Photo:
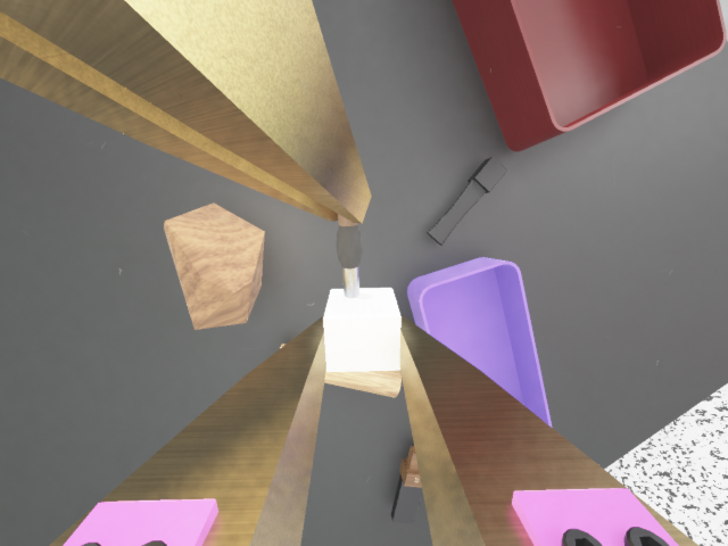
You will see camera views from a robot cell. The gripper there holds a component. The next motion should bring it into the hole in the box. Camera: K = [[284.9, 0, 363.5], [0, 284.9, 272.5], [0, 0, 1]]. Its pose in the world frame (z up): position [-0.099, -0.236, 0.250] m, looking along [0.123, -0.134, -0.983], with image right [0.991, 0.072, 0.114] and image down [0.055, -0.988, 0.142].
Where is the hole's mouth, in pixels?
(364, 296)
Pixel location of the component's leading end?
(351, 294)
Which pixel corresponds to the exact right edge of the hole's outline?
(371, 296)
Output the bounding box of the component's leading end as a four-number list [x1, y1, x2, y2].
[343, 291, 359, 298]
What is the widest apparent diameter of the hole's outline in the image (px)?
16
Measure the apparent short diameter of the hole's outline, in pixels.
6
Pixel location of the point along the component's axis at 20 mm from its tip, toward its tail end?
(349, 250)
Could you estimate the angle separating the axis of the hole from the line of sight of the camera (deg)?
67
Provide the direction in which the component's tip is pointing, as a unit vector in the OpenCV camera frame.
[0.03, 0.92, 0.39]
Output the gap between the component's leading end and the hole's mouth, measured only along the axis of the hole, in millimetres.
5
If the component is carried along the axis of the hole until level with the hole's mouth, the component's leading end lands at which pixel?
(352, 305)
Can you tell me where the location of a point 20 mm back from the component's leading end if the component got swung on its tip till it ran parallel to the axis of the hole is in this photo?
(350, 249)
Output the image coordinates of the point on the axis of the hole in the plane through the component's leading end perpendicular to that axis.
(363, 286)
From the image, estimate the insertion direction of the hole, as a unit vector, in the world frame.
[0.11, -0.98, -0.17]
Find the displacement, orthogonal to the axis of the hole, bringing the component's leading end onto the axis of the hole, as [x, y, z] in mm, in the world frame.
[6.0, 2.2, -8.8]
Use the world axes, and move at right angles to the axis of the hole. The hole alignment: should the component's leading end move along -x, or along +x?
+x
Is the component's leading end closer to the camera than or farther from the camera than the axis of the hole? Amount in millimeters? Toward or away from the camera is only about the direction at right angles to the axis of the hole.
9 mm closer
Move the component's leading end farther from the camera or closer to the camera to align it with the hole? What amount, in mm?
9 mm farther
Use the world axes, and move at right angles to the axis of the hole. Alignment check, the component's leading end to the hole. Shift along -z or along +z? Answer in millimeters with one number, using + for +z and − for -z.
-9
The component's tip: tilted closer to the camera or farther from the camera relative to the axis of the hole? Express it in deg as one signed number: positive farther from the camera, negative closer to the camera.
5
